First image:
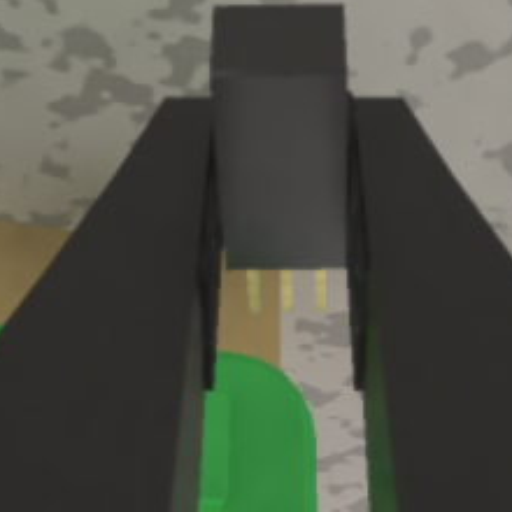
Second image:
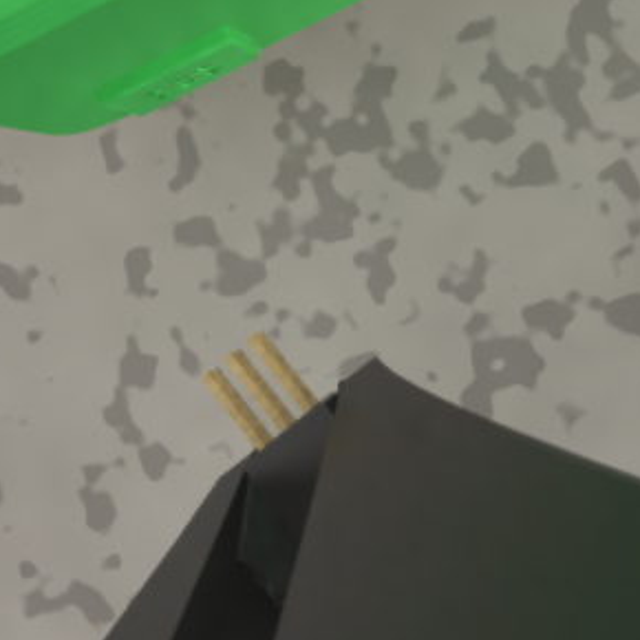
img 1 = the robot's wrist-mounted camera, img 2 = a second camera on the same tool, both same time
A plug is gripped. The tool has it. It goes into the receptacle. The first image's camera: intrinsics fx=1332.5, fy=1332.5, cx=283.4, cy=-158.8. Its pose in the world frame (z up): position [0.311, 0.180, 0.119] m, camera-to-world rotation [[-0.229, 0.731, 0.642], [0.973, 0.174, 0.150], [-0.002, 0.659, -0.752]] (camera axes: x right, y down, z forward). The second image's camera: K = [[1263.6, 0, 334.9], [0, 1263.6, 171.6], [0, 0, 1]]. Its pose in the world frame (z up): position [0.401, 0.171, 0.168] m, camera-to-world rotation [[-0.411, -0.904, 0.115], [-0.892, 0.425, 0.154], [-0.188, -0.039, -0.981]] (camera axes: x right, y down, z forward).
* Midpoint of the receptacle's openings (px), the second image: (184, 82)
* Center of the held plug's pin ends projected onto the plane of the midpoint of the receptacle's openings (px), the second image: (128, 116)
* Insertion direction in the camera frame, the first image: [-0.23, 0.73, 0.64]
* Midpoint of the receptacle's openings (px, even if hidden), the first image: (158, 437)

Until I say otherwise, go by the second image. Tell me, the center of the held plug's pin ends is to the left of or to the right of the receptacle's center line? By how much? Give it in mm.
Left, 5 mm

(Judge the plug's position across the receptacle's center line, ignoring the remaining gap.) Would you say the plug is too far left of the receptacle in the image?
Yes
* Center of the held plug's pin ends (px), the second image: (232, 353)
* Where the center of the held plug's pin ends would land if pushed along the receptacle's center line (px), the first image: (229, 422)

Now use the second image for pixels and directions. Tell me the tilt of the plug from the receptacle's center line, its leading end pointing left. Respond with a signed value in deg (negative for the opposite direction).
14

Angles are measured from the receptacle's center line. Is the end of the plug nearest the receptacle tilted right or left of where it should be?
left
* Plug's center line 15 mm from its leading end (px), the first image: (283, 176)

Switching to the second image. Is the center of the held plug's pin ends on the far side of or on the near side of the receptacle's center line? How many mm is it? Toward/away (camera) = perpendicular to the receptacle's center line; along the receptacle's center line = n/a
Far side, 4 mm

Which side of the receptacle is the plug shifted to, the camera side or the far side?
The far side, 4 mm.
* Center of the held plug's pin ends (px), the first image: (287, 292)
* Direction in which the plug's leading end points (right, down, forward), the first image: [0.02, 0.77, 0.64]
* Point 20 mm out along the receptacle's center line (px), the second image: (280, 299)

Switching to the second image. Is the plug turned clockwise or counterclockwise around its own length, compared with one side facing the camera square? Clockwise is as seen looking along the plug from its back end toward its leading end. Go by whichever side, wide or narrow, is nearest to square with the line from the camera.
Counterclockwise
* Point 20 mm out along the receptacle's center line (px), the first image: (202, 322)
